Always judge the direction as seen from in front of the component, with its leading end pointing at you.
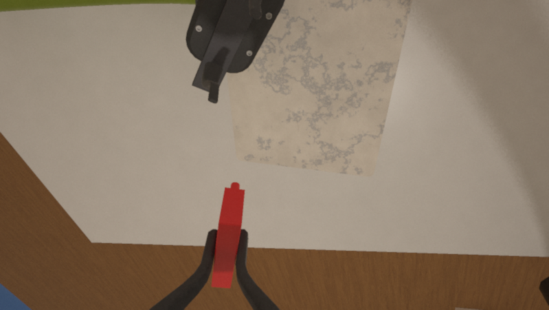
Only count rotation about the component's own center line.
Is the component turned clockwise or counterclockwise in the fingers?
Counterclockwise
